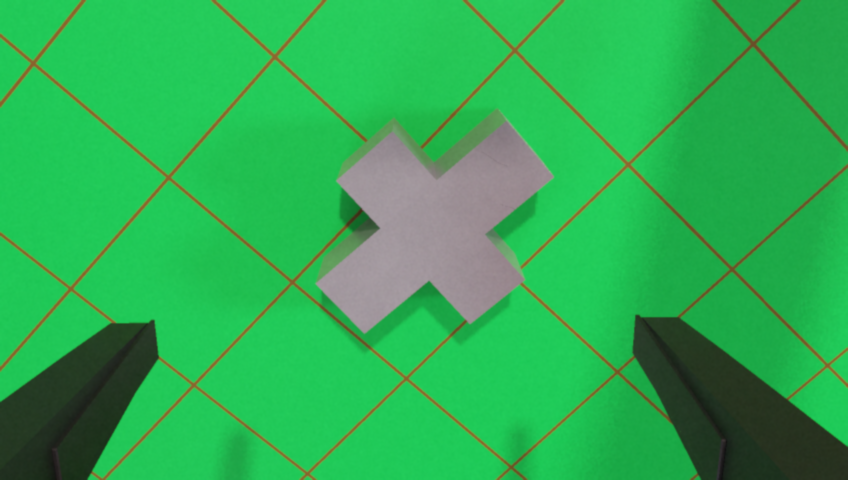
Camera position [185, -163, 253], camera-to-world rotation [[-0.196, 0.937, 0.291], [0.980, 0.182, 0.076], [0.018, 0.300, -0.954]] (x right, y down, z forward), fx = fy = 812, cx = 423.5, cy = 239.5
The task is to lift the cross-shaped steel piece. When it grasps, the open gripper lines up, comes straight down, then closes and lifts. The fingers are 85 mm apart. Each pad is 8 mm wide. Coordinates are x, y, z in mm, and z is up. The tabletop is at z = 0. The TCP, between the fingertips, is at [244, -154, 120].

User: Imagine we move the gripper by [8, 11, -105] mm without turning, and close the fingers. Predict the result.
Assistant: It's held firmly, and lifts cleanly.
